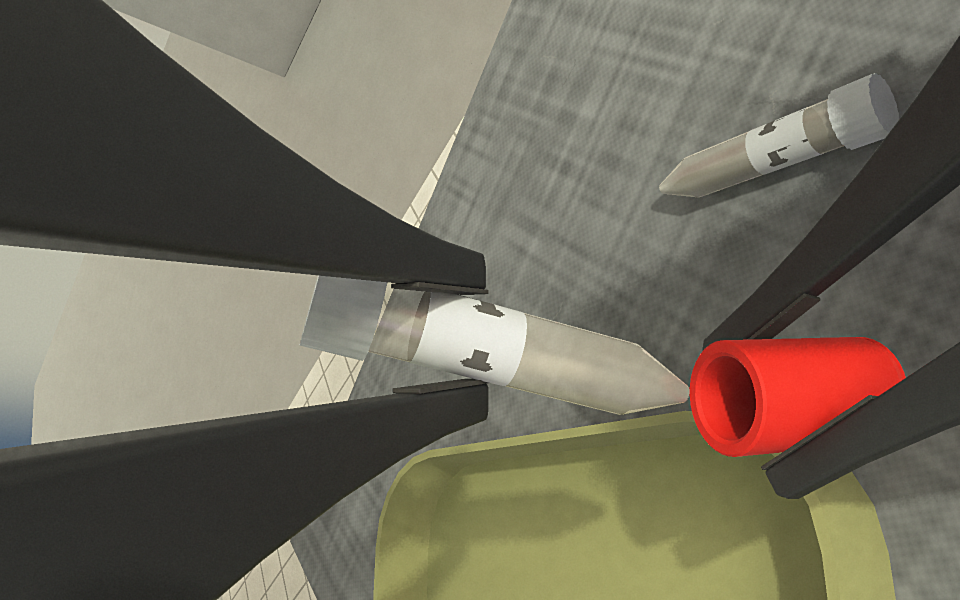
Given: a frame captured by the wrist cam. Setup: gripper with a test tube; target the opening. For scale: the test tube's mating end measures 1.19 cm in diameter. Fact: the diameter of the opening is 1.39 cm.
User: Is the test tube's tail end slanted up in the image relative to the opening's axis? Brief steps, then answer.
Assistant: Tip at (684, 394)
50 mm back along its center line: (393, 317)
If it were straight, that would be at (390, 410)
The difference has a component of 94.5 px up in the image
At about 6.82 px/mm, that's 94.5 / 6.82 = 13.9 mm
Its tail end leans asin(13.9 / 50) = 16° that way, so its tip points down in the image
So: Yes

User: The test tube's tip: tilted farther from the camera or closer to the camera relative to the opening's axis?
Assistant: Closer

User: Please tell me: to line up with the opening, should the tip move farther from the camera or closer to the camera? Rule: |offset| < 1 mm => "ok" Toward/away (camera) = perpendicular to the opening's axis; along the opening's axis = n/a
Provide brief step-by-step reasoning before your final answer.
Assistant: Tip at (684, 394), opening at (723, 398)
Gap along the axis ≈ 5.7 mm
Pushed straight in, it lands at (712, 392)
Its miss has a component of 10.4 px farther from the camera
Scale that way ≈ 3.87 px/mm
Offset = 10.4 / 3.87 = 2.7 mm
So: Closer

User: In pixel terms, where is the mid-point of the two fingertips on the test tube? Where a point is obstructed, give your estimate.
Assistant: (477, 336)

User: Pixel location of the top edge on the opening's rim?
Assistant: (719, 356)

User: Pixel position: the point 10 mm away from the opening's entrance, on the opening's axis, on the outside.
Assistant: (672, 401)

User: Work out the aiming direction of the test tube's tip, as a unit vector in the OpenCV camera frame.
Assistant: [0.94, 0.26, 0.22]

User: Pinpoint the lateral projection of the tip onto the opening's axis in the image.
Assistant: (695, 399)
